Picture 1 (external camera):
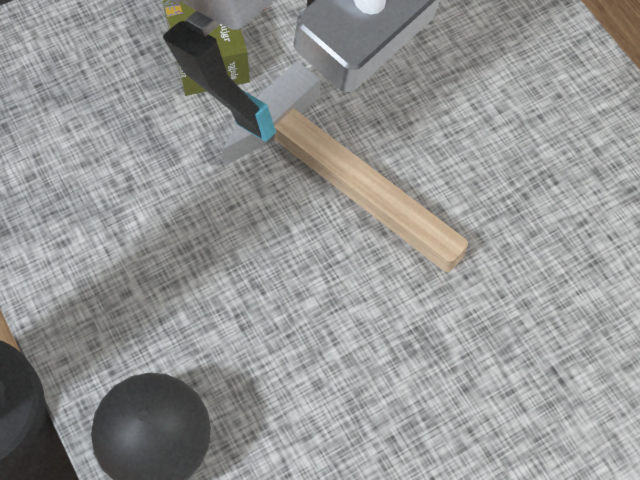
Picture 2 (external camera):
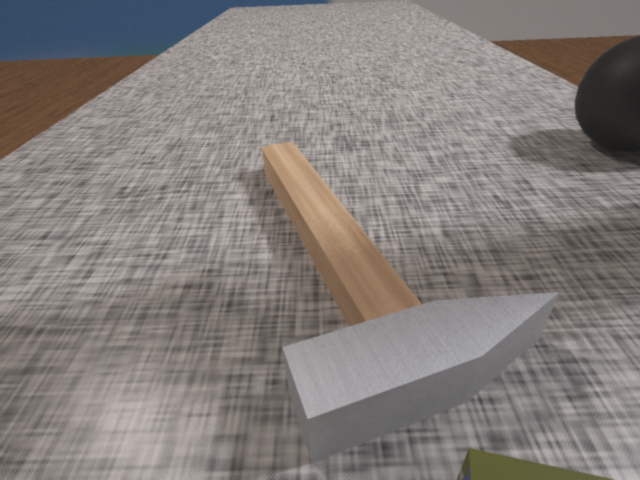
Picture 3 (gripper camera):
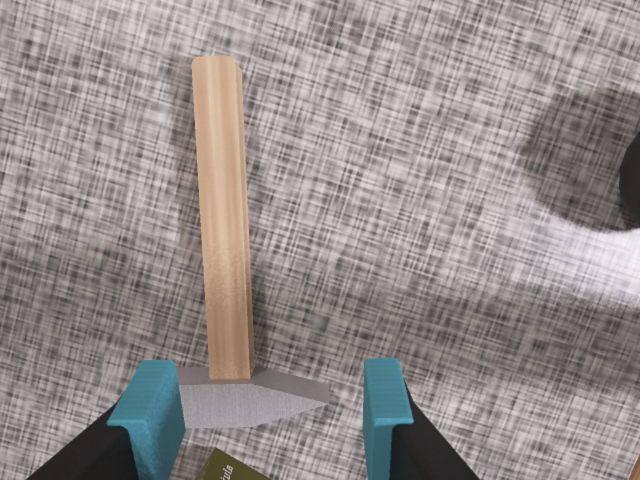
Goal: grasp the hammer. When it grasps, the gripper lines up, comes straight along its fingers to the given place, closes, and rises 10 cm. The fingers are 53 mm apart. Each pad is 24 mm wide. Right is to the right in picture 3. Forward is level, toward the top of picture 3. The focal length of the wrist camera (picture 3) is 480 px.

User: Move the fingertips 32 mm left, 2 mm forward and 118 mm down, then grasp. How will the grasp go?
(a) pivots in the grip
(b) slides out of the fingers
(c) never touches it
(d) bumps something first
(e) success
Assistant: e

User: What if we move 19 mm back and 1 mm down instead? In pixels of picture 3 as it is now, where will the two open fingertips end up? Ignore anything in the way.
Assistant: (184, 456) and (362, 455)

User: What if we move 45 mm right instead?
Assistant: (335, 397) and (518, 396)
